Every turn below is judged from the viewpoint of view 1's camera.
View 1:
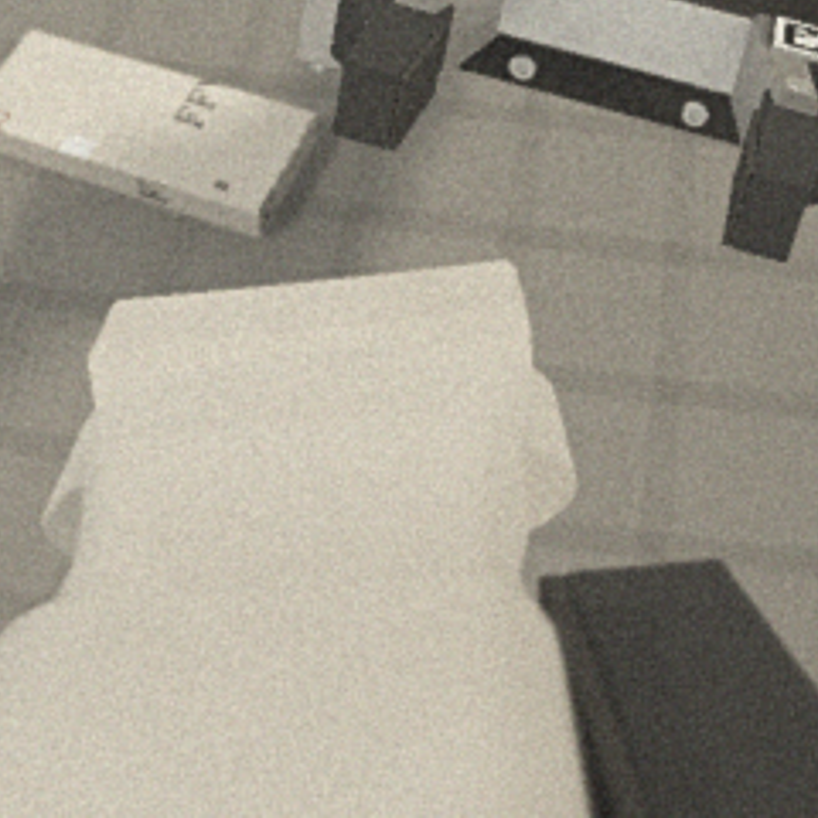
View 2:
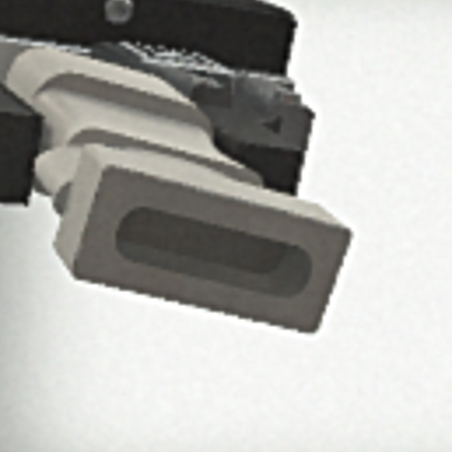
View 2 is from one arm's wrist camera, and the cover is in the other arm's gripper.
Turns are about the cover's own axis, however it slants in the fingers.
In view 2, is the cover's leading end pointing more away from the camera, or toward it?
toward
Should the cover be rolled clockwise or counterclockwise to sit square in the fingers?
clockwise
